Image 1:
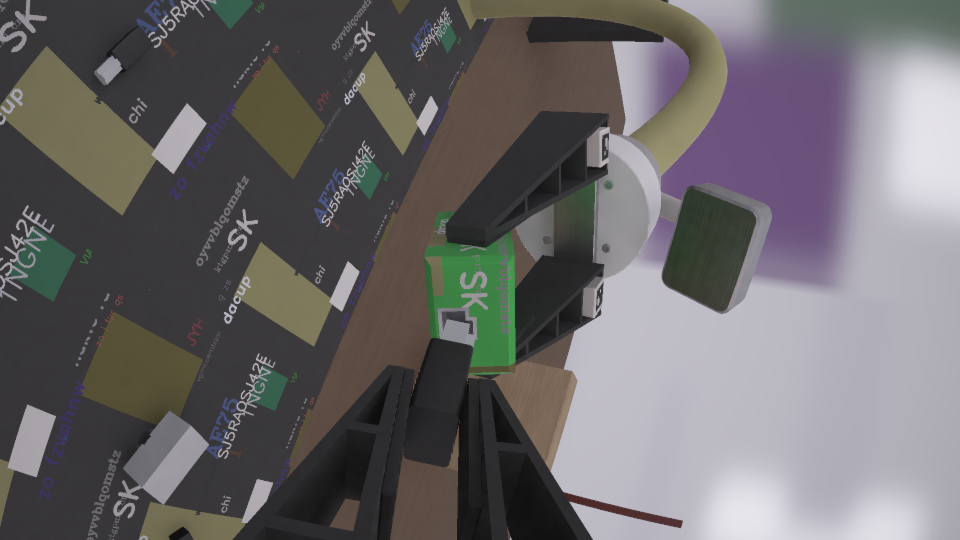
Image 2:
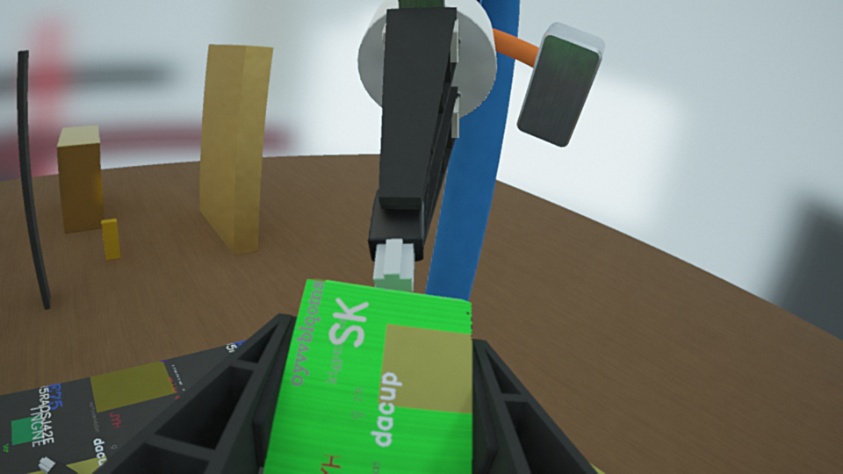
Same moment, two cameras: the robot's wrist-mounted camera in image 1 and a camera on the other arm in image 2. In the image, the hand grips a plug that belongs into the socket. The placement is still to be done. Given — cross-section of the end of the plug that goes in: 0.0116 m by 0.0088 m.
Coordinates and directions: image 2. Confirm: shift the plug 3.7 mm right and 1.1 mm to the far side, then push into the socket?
Not yet. That move goes the wrong way. Tilt the plug's back end 5° to the near side, pivoting on its tip. Twist it 12° counterclockwise, as seen from its back end. Shift the plug 3.7 mm left and 1.1 mm to the far side. Then slide it straight in.
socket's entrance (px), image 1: (454, 328)
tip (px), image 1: (455, 338)
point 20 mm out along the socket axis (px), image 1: (450, 363)
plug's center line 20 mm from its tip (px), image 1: (444, 379)
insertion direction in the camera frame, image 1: [0.01, -0.38, 0.93]
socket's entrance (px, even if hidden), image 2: (376, 320)
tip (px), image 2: (393, 285)
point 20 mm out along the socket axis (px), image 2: (383, 266)
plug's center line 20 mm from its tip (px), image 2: (396, 240)
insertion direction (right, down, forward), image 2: [-0.06, 0.74, -0.67]
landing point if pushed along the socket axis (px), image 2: (389, 320)
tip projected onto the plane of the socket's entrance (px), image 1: (457, 318)
